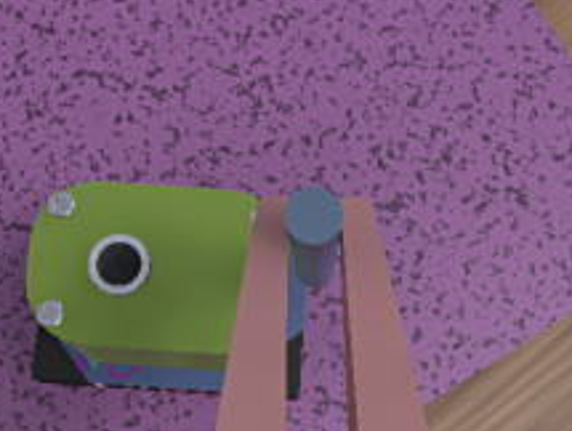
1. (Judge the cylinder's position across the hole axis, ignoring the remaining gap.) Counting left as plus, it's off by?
-38 mm
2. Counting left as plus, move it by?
38 mm
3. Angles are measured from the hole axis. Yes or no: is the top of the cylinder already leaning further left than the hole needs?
yes
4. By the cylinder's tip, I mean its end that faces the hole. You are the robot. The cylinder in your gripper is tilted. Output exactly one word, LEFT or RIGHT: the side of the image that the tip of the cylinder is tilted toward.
RIGHT
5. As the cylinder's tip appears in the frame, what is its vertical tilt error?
Tip tilted up
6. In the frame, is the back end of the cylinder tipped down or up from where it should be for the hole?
down
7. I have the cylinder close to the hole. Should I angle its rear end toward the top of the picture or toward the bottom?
Top
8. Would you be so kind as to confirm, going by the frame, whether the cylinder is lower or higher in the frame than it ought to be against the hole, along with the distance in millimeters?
Lower, 1 mm
